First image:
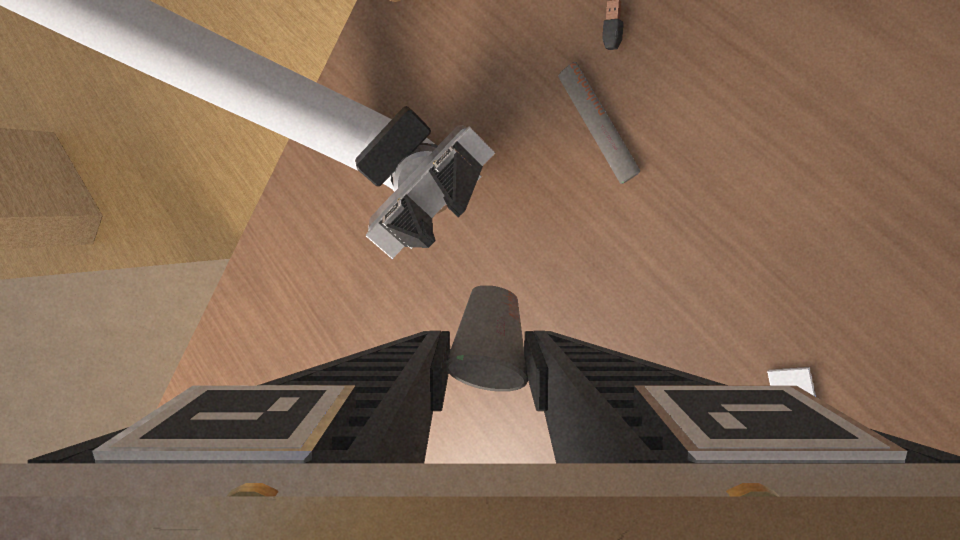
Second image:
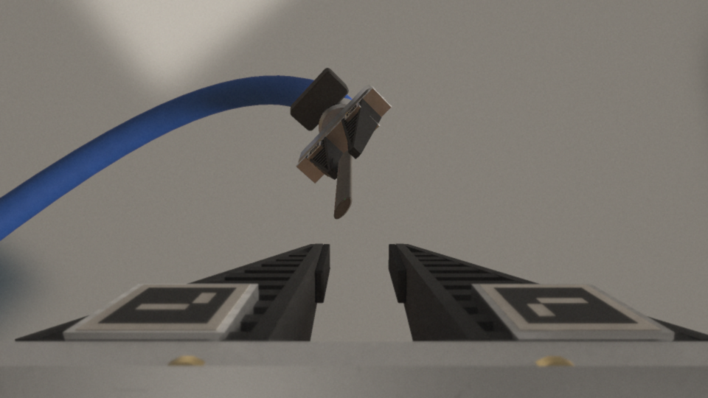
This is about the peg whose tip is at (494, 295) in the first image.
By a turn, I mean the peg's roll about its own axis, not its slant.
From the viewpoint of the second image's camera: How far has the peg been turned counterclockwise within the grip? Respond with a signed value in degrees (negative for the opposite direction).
11.4
